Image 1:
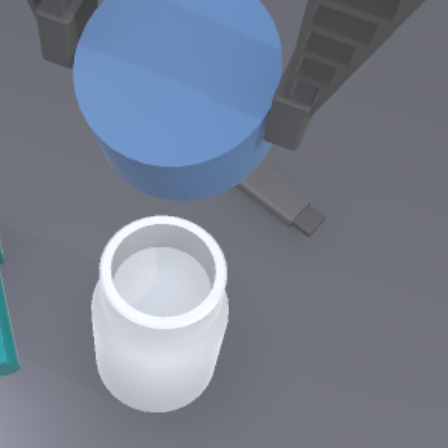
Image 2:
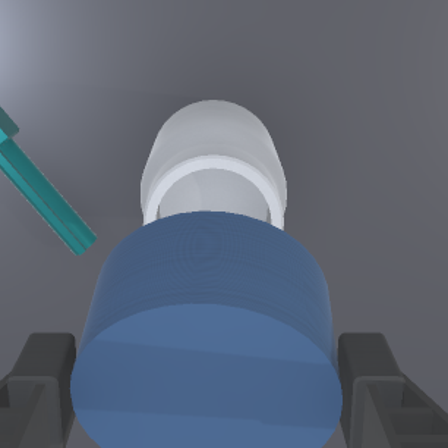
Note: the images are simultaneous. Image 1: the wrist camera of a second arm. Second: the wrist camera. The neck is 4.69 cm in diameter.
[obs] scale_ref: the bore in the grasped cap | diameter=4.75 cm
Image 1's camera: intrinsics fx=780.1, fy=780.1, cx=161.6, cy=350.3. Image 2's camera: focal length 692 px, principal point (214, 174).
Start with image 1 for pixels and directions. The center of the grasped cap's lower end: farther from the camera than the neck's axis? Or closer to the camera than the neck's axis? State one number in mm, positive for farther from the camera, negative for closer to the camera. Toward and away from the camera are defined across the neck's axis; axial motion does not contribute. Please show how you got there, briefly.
Image 1: leading end at (186, 112), neck at (163, 269)
Image 2: leading end at (212, 304), neck at (213, 224)
Let g be the gap along the axis, d the offset away from image 1's camera, and s the offset to the right in image 1
s ≈ 2.4 mm
In image 1 it looks 43.8 mm out along the axis: 0.48 g + 0.88 d - 0.01 s = 43.8
In image 2 it looks 17.5 mm out along the axis: 0.33 g - 0.9 d - 0.29 s = 17.5
Solving: g = 76.8 mm, d = 7.9 mm
So: 7.9

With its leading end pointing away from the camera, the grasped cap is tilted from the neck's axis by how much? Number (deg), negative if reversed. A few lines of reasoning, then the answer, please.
If it were straight, the grasped cap would be seen about 40° from end-on
It's seen about 25° from end-on
Its tail end leans 40 - 25 = 15° closer to the camera, so its leading end points farther from the camera
So: 15

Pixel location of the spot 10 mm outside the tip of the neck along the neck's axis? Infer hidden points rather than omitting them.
(164, 255)

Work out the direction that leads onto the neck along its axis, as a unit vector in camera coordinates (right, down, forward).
[-0.04, 0.38, 0.92]

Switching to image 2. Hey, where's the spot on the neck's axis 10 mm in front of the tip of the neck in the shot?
(213, 235)

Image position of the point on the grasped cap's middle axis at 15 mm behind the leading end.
(208, 356)

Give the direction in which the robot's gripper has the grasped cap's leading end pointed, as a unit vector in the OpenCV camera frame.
[0.05, -0.55, 0.84]

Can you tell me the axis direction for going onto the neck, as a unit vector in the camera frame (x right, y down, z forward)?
[0.00, -0.27, 0.96]

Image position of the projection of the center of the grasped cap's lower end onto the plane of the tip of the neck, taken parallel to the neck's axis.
(212, 199)

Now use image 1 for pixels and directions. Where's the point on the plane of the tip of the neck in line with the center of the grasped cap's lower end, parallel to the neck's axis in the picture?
(172, 250)

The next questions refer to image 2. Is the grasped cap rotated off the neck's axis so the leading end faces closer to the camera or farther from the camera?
closer
